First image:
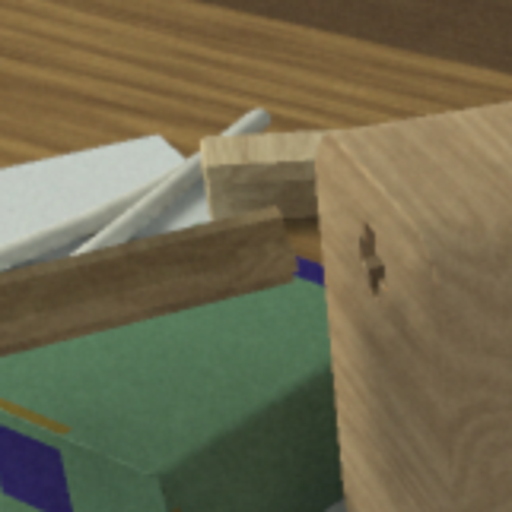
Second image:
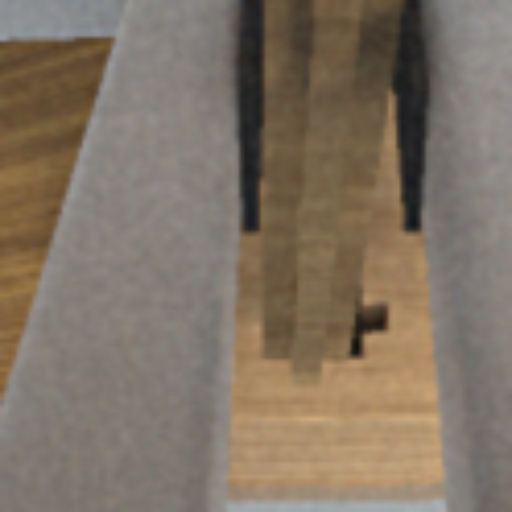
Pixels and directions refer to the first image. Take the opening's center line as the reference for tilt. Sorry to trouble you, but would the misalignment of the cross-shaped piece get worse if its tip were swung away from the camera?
No

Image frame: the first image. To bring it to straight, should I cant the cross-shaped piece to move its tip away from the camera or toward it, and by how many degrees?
Tip away from the camera, 3°

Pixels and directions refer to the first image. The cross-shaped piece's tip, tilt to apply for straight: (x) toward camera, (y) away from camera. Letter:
y

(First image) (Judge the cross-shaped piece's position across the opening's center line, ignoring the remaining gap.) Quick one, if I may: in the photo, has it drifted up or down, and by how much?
Up, 3.8 mm

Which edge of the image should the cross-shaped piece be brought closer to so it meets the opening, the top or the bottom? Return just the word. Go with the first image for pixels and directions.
bottom

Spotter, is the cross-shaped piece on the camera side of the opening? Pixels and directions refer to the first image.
Yes

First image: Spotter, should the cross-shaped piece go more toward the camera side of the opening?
No

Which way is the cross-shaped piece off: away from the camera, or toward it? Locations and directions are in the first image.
toward

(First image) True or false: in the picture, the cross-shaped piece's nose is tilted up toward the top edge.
True

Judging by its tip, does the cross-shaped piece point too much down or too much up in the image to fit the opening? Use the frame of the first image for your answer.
up
